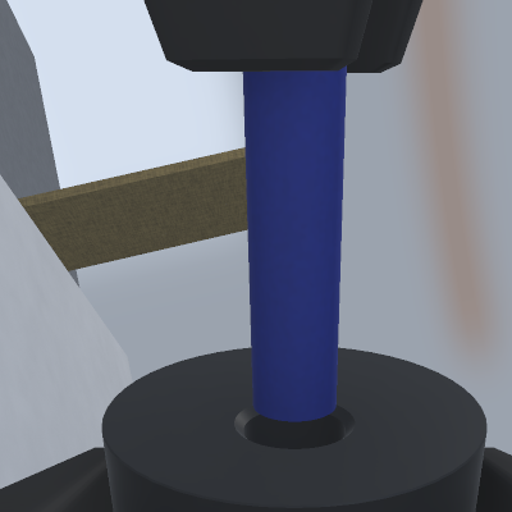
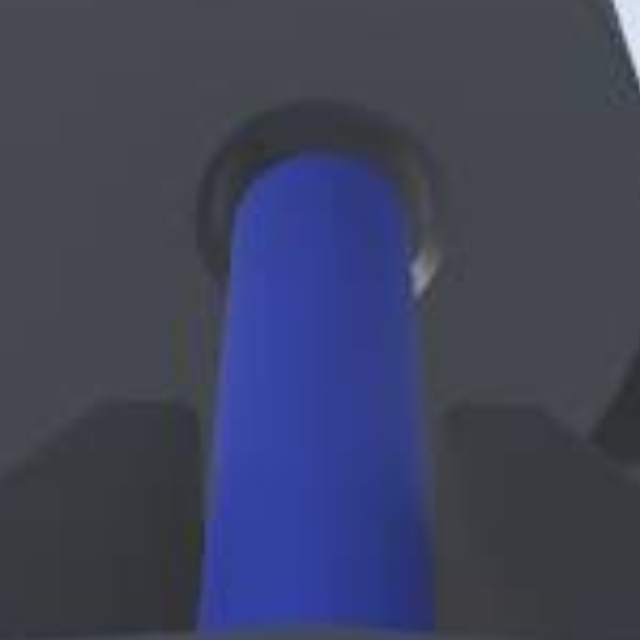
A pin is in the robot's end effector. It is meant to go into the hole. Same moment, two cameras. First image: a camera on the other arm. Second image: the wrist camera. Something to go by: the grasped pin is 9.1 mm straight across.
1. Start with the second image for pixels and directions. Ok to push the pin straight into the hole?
Yes. It's lined up and straight, so push it straight in.
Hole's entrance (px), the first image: (294, 421)
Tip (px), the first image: (294, 403)
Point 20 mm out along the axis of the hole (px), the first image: (294, 233)
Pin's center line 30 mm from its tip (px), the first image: (294, 91)
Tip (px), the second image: (321, 236)
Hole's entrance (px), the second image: (321, 220)
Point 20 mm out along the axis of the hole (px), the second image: (319, 398)
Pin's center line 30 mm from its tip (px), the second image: (318, 538)
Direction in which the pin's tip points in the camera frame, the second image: [0.01, -0.52, 0.85]
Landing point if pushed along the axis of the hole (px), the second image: (321, 220)
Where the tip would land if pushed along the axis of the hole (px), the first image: (294, 421)
